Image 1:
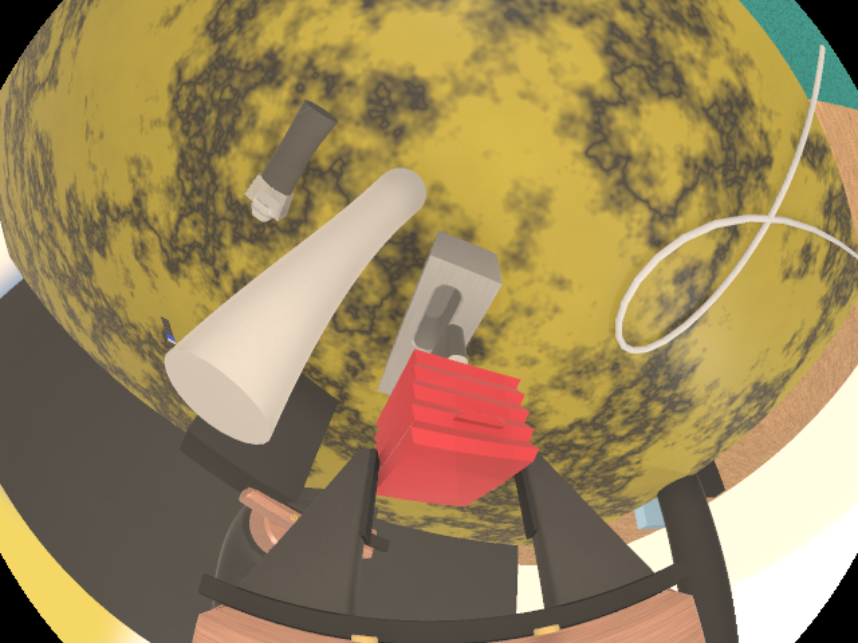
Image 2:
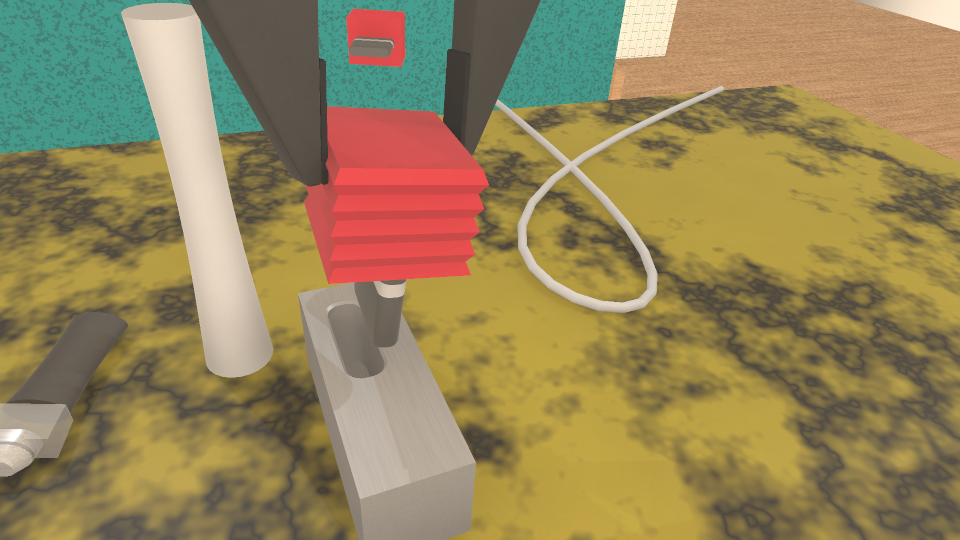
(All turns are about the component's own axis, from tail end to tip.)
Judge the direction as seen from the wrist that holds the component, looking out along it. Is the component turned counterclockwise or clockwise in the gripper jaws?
Clockwise
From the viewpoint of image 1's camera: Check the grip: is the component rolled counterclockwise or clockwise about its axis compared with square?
Clockwise
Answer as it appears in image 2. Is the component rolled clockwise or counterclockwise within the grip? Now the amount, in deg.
Clockwise, 22°
